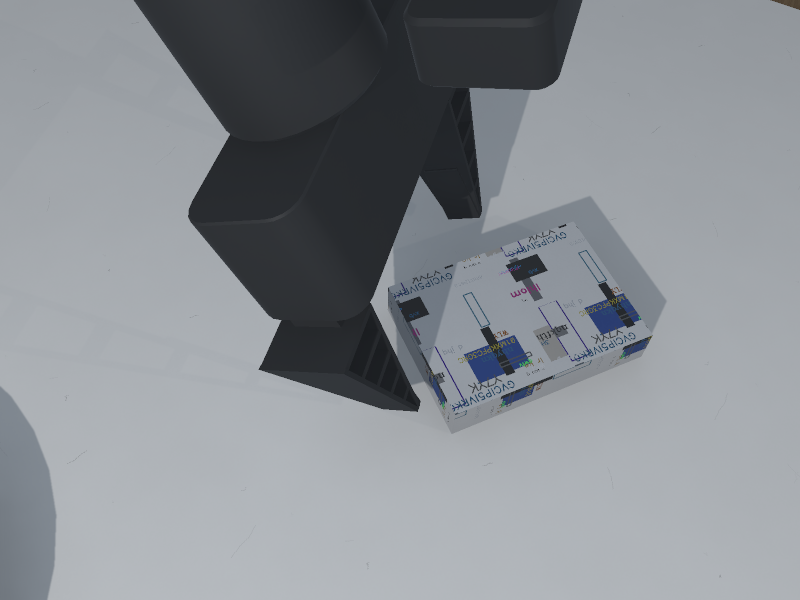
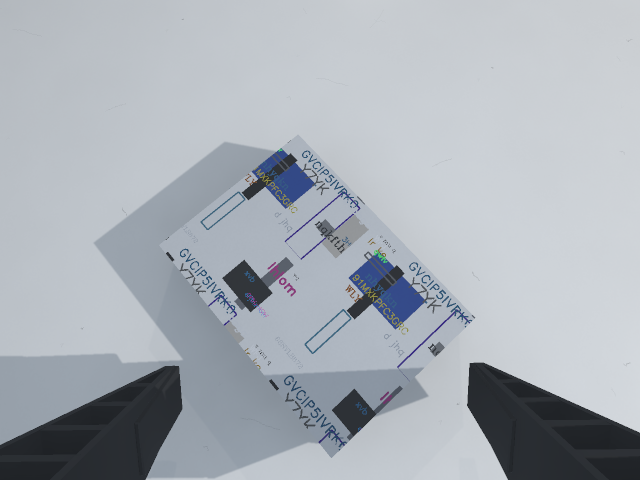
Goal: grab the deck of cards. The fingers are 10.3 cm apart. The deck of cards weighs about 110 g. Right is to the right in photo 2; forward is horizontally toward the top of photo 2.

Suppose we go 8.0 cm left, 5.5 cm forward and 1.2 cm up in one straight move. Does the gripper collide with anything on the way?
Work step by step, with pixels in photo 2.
Path of the gripper's tip: [324, 385] to [105, 231]
Height above the table: 1.3 cm to 2.5 cm
After 1.0 cm, a finger hits the deck of cards at [445, 346].
Answer: Yes
